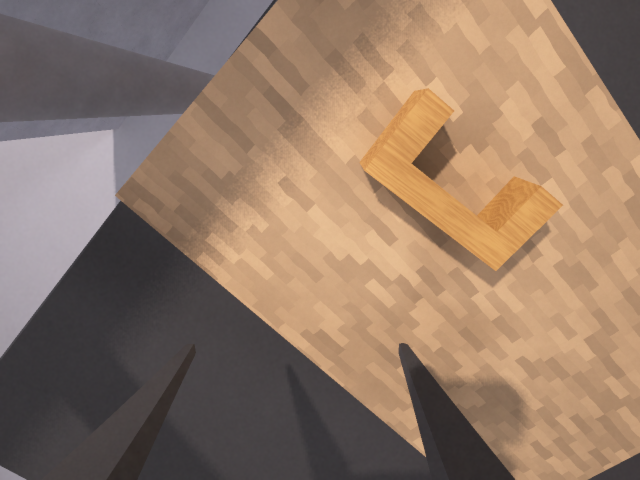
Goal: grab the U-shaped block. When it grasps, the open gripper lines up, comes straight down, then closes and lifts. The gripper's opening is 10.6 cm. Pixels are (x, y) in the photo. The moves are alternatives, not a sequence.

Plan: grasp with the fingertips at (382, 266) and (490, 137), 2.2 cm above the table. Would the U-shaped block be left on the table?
No

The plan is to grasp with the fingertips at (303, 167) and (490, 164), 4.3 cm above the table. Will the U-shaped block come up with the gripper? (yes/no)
no

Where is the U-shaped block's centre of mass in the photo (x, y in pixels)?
(448, 191)

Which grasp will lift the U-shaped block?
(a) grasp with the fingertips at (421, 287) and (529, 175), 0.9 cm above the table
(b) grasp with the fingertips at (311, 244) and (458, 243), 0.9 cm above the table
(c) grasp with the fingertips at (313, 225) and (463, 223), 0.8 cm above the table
(a)

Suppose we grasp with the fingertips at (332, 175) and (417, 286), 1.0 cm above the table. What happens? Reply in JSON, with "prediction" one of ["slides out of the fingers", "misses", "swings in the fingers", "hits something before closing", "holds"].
{"prediction": "misses"}
